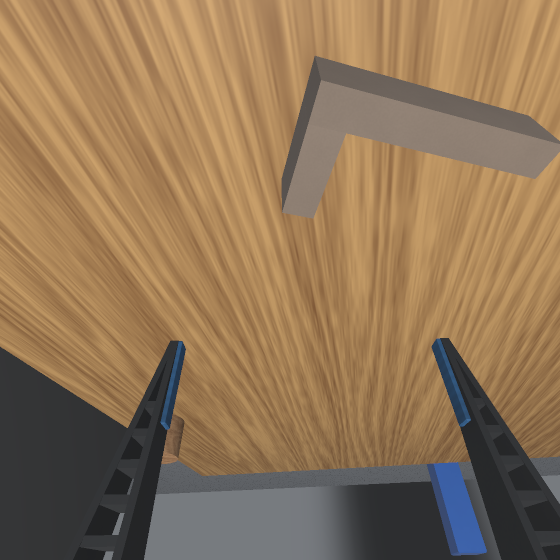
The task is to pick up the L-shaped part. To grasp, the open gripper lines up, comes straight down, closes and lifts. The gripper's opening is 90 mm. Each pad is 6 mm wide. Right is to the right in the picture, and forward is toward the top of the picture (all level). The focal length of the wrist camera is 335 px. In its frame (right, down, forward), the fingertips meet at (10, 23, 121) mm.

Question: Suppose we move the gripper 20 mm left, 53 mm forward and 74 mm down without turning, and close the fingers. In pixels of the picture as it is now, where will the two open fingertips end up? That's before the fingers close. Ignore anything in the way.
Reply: (139, 109) and (369, 107)

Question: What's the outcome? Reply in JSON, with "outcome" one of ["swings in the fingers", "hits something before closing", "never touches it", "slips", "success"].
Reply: {"outcome": "hits something before closing"}

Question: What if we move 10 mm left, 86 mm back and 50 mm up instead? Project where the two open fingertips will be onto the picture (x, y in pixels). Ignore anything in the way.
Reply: (181, 539) and (379, 537)

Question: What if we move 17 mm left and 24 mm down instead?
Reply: (153, 293) and (372, 290)
